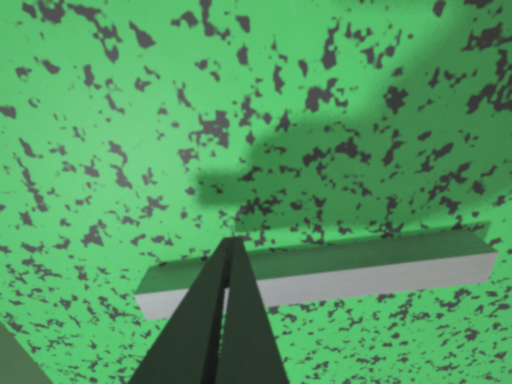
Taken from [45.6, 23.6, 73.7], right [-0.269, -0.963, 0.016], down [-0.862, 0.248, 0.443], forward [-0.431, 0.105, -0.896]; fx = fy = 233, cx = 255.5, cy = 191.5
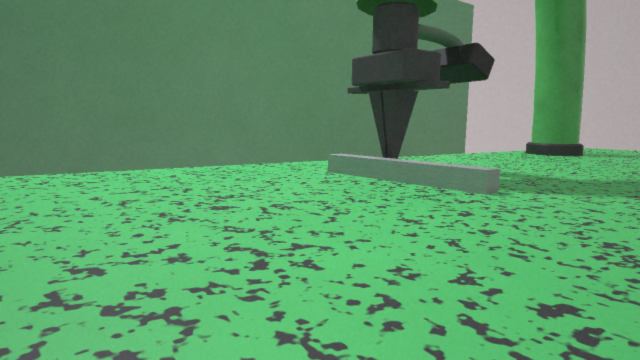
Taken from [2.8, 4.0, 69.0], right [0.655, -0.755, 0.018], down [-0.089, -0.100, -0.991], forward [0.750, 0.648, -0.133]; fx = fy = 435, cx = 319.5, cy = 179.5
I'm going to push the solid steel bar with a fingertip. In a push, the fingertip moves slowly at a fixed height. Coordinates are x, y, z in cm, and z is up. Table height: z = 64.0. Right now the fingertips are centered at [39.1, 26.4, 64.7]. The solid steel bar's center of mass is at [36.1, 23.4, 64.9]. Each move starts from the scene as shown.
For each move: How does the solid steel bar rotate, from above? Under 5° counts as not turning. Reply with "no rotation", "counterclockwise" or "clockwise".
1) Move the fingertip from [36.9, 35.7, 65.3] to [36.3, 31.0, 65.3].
no rotation
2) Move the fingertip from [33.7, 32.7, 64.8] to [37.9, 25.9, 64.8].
clockwise
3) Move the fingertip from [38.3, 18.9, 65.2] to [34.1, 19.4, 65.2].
clockwise
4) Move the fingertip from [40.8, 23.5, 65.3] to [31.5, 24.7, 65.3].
counterclockwise
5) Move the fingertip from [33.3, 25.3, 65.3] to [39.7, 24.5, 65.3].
clockwise
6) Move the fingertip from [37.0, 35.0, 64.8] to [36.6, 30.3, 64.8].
no rotation
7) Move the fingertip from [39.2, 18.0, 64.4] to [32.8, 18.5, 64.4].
clockwise
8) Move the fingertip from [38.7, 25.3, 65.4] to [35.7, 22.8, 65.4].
no rotation
